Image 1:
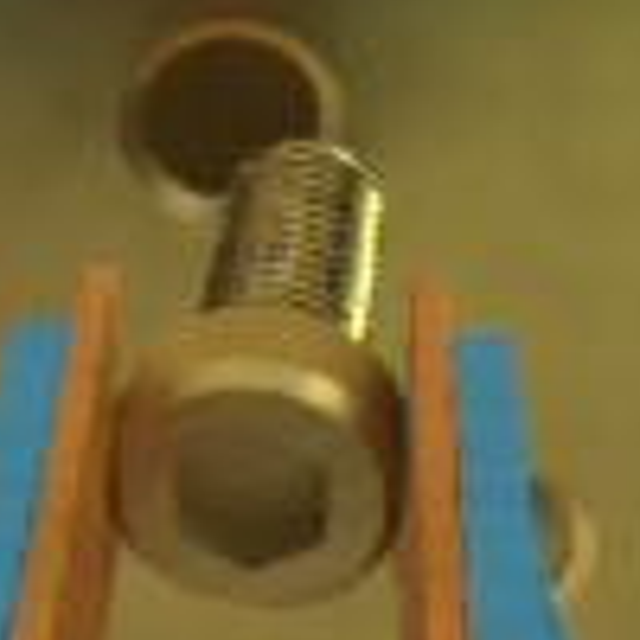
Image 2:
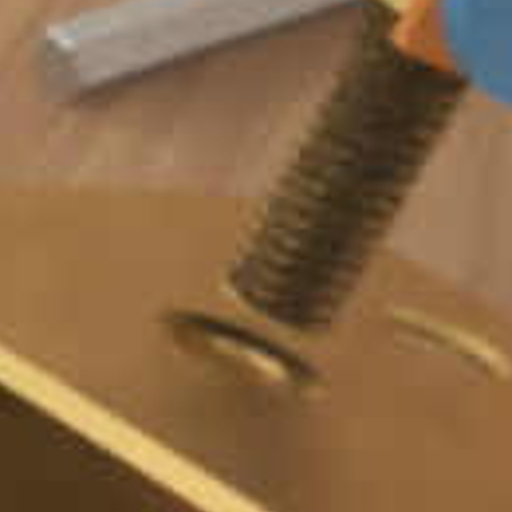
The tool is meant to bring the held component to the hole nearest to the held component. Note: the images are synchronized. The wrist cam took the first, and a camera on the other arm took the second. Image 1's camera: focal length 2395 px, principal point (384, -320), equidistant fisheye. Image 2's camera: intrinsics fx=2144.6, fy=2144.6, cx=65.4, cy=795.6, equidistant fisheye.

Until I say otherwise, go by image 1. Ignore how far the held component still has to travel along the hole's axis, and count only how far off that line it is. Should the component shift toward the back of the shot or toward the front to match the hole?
Toward the front
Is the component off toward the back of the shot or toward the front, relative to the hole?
Toward the back
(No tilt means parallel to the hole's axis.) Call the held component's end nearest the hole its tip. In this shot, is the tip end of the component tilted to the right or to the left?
It's tilted to the right.
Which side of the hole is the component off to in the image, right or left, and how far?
Right, 3.3 mm
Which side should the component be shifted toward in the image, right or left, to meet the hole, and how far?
Left, 3.3 mm
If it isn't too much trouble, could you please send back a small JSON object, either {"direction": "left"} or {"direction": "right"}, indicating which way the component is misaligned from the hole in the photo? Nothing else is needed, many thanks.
{"direction": "right"}
